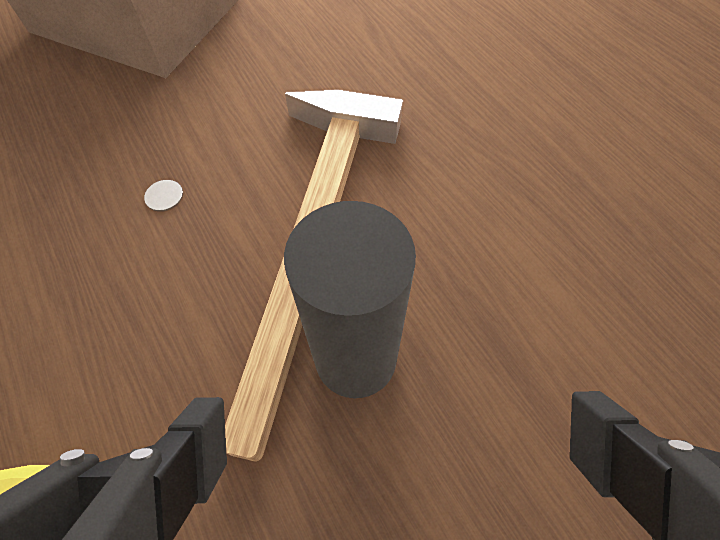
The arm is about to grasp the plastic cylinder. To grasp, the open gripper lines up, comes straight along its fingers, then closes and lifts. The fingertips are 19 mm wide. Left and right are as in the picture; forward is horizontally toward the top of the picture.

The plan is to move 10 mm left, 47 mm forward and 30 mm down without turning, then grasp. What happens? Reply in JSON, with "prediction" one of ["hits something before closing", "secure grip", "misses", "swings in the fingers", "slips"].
{"prediction": "secure grip"}

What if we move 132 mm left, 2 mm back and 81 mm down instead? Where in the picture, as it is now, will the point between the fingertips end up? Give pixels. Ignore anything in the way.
(91, 466)

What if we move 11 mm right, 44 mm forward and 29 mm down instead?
(416, 326)

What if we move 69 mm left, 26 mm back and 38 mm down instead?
(191, 526)

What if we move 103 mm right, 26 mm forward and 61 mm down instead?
(625, 391)

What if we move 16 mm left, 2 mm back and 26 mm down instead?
(346, 448)

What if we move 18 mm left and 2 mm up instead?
(336, 428)

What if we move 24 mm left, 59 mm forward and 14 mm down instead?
(326, 273)
